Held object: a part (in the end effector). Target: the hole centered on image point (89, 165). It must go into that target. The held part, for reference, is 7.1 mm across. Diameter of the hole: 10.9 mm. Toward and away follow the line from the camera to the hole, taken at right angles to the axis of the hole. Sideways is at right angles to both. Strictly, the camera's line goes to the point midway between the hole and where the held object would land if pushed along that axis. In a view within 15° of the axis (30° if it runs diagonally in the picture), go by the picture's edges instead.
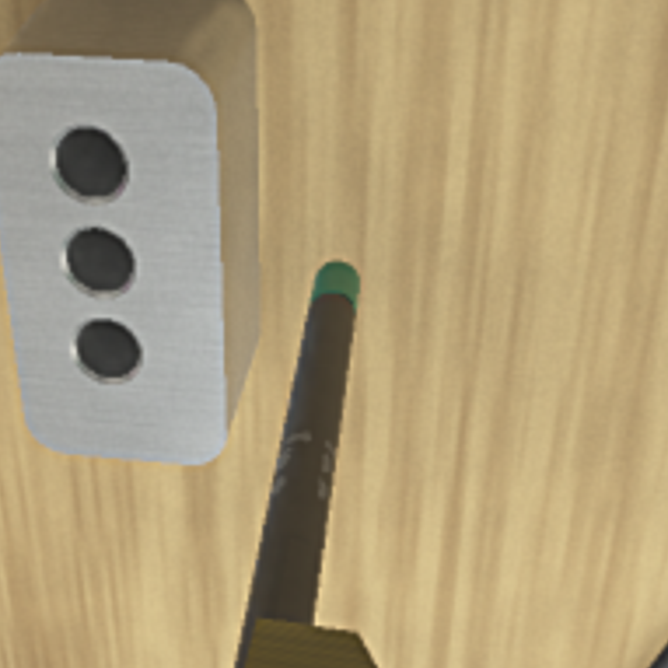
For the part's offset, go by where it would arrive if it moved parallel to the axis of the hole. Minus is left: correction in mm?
-40.8 mm
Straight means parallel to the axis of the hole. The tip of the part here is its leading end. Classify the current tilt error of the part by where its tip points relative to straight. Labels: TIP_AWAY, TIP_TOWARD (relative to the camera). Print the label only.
TIP_AWAY
